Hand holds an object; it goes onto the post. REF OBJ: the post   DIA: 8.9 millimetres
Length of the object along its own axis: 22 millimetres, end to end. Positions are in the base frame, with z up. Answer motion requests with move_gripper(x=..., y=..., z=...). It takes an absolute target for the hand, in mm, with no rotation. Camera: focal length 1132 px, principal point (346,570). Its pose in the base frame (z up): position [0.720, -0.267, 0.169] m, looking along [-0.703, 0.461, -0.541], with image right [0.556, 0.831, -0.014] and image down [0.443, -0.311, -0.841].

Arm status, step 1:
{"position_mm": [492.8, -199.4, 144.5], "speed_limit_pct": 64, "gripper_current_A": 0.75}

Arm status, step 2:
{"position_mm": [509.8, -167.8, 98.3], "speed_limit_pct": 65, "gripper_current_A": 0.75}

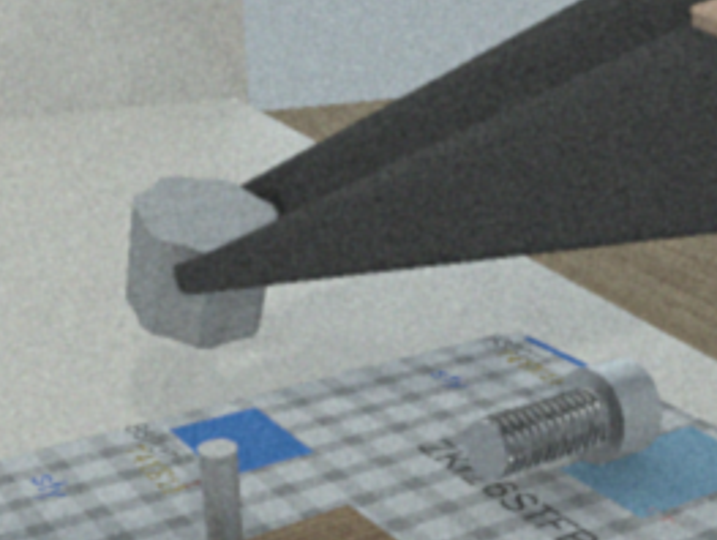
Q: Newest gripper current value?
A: 0.75 A

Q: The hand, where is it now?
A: [509.8, -167.8, 98.3]
